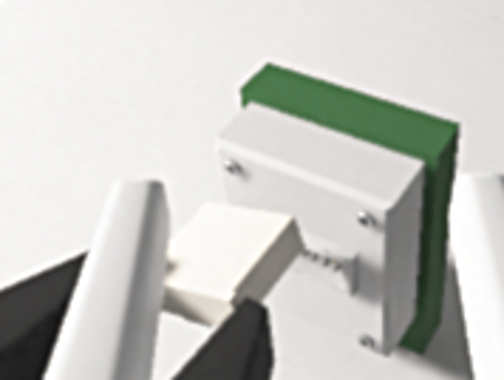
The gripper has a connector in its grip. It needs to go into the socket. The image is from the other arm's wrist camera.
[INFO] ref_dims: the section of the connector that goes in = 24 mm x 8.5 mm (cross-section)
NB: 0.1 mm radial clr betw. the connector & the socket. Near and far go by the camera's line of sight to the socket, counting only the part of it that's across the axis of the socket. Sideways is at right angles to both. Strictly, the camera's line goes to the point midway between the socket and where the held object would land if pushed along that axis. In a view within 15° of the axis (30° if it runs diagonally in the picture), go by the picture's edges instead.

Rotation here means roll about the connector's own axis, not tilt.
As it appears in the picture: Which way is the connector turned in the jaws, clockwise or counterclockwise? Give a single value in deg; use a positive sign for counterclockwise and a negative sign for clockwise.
+16
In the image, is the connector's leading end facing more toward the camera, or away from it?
Away
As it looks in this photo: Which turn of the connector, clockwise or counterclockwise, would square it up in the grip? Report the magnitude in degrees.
Clockwise, 16°
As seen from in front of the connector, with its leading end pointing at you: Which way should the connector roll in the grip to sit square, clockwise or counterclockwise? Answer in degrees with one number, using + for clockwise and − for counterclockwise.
-16
